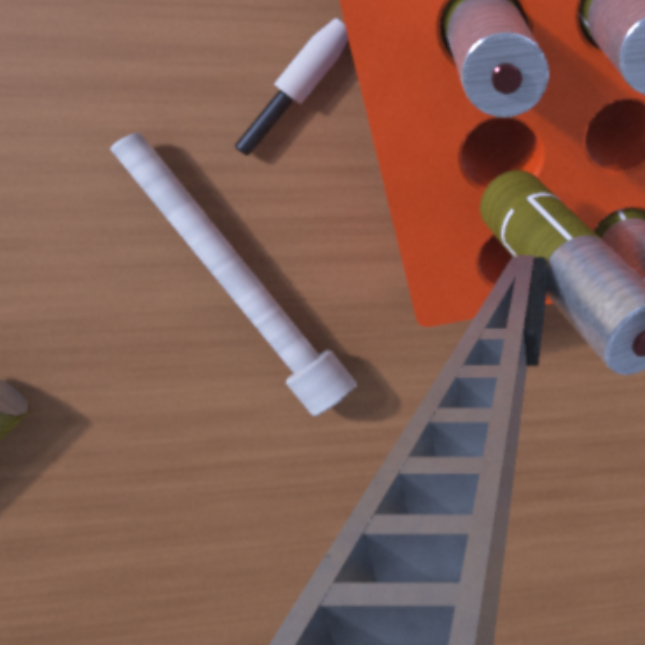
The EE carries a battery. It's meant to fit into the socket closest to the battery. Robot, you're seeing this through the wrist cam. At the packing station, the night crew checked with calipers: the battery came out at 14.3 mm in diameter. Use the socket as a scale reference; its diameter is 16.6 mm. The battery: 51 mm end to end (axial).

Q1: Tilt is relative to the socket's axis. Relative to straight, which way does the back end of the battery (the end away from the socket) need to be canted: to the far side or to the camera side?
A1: Camera side

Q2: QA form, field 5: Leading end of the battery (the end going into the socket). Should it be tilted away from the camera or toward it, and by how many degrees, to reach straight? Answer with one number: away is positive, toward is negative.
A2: 4°

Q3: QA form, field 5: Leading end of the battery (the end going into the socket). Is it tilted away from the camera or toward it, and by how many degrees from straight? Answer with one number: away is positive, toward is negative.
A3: -4°

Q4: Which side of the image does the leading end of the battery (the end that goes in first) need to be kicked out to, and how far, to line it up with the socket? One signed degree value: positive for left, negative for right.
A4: -15°

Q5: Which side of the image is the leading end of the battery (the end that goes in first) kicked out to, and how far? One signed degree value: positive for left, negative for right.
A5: 15°

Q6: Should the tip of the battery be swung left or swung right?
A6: It should be swung right.

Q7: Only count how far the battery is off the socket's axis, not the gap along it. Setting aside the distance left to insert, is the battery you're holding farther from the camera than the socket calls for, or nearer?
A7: Farther

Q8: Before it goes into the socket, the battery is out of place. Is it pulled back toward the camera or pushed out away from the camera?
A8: Pushed out
